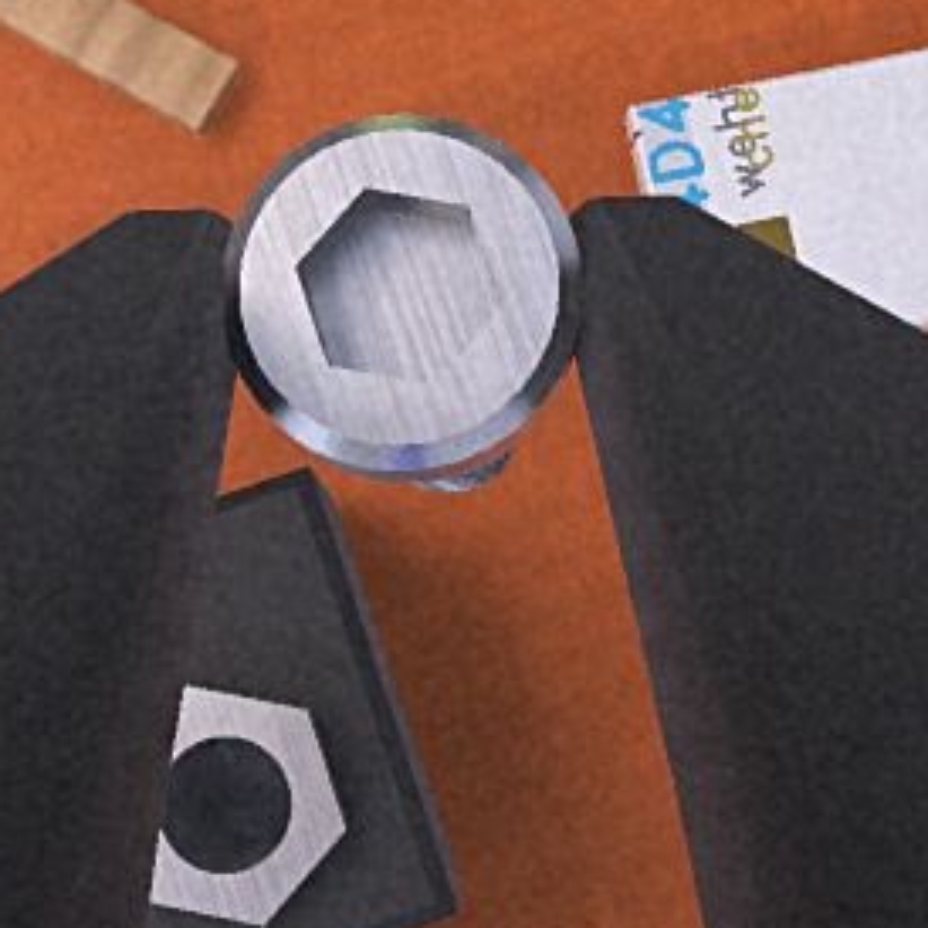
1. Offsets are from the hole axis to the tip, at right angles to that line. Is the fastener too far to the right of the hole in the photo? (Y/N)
Y
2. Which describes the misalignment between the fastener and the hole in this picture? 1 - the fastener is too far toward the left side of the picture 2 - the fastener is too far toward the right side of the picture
2
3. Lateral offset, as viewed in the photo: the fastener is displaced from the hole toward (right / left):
Right
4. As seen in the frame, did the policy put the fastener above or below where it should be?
Above
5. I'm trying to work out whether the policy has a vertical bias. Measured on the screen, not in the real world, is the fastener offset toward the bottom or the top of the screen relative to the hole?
Top
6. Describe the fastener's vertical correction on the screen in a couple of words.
Move it down
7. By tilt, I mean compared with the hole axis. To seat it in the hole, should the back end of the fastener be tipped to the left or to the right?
right
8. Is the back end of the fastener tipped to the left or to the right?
left
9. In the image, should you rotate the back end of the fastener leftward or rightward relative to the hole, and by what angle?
Rightward, 3°
